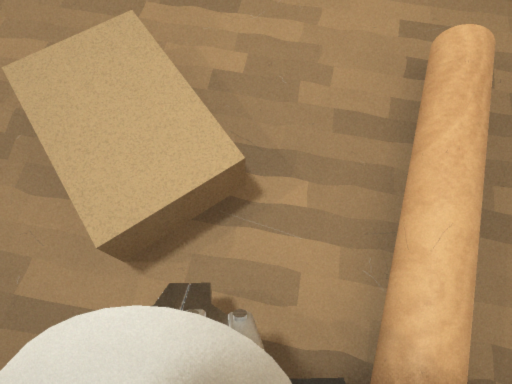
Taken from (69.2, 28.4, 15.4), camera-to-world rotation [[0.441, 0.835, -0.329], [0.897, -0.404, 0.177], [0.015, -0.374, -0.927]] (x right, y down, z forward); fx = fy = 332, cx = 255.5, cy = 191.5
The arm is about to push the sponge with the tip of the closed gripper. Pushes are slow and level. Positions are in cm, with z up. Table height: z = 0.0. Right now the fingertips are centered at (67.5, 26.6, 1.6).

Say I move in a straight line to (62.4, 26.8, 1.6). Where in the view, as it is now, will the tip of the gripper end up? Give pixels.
(152, 196)

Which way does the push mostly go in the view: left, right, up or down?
up

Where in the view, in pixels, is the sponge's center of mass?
(128, 128)

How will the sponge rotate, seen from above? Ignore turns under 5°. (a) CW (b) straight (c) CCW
b
